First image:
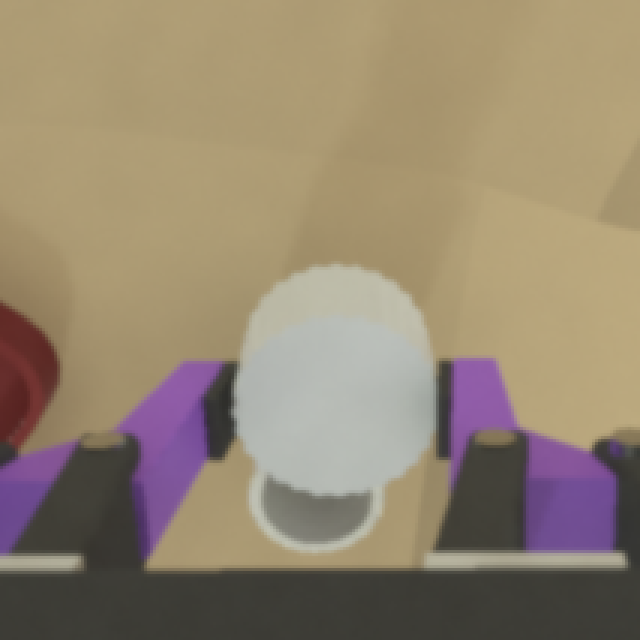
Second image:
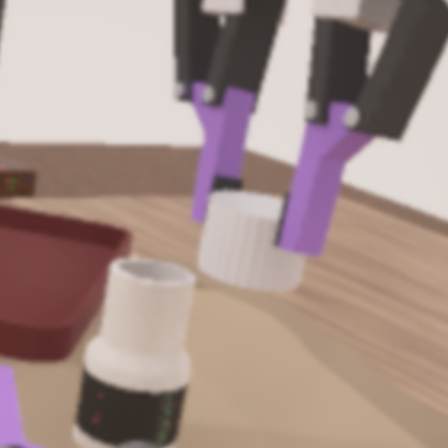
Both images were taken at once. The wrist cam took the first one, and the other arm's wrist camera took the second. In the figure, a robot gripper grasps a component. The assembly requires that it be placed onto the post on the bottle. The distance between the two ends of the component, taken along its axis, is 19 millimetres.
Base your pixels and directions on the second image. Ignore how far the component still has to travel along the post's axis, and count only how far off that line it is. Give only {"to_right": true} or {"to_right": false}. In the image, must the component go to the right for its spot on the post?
{"to_right": false}
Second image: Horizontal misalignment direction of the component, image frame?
right
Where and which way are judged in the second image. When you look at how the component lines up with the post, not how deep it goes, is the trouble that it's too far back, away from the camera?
Yes
